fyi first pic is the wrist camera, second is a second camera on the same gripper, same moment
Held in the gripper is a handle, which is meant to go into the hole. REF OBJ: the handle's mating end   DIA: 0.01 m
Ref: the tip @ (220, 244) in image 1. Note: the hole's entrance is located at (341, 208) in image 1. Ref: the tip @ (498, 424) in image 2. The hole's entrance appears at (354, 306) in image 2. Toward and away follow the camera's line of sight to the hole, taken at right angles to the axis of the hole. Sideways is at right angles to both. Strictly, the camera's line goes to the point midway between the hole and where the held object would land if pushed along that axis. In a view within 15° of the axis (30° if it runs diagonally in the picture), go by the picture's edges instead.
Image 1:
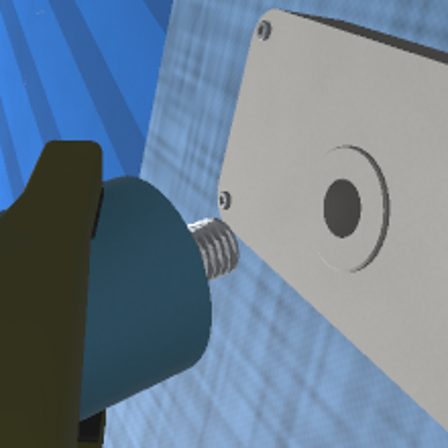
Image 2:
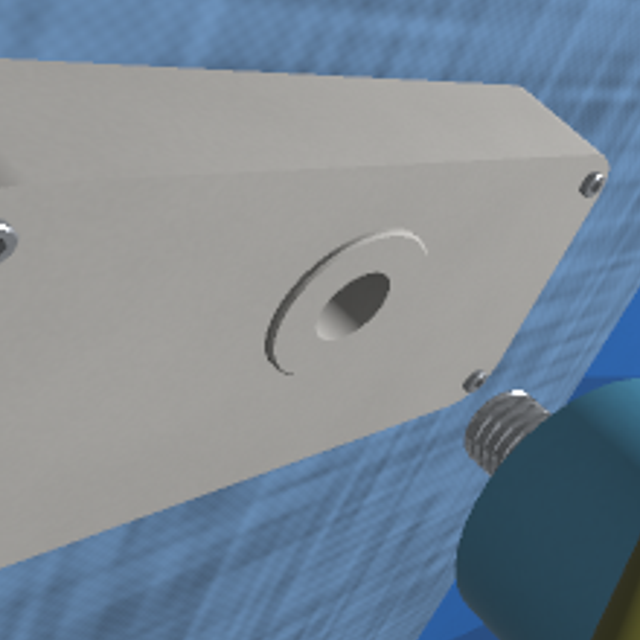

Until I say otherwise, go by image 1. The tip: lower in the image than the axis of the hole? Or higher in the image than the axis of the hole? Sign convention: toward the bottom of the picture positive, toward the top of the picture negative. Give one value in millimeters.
7
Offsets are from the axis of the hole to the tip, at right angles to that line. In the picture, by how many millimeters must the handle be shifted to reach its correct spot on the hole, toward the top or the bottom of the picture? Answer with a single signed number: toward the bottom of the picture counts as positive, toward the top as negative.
-7 mm
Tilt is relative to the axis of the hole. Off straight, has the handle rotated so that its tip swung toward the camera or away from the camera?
Away from the camera
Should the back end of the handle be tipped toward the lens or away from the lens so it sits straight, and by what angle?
Away from the lens, 10°
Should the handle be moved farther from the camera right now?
Yes
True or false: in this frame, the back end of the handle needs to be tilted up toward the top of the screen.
True
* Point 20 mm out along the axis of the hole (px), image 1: (250, 204)
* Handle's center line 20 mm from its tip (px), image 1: (123, 281)
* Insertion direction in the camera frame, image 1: [0.90, 0.08, 0.42]
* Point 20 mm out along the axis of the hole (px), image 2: (462, 408)
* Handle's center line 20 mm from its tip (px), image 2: (607, 525)
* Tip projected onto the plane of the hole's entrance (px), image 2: (342, 278)
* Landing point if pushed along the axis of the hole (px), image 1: (349, 246)
